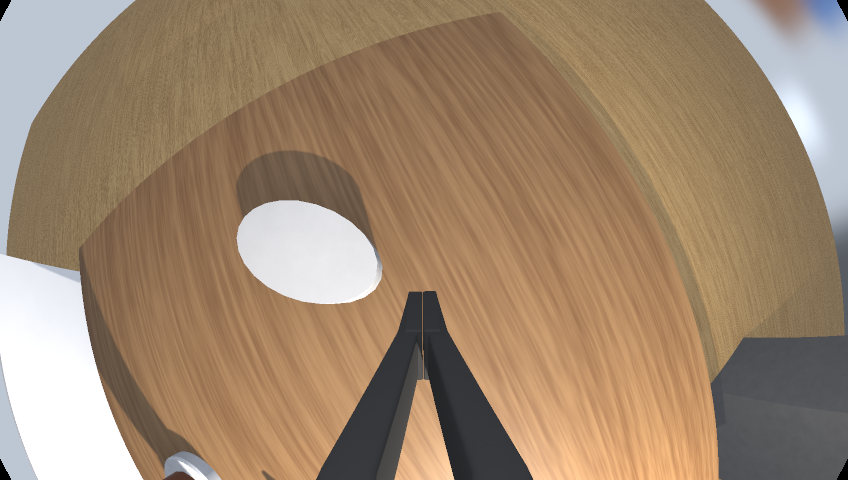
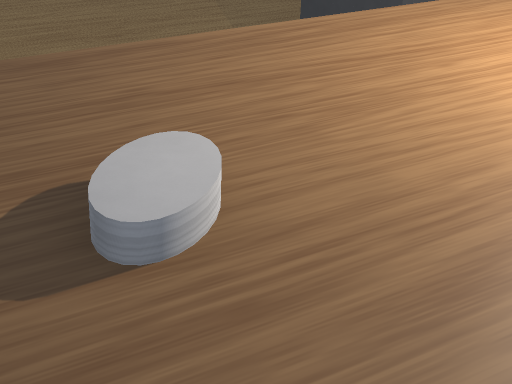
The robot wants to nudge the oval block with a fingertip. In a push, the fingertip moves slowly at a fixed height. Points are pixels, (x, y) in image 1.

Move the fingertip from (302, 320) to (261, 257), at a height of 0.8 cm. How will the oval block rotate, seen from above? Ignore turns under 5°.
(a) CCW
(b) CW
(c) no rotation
b
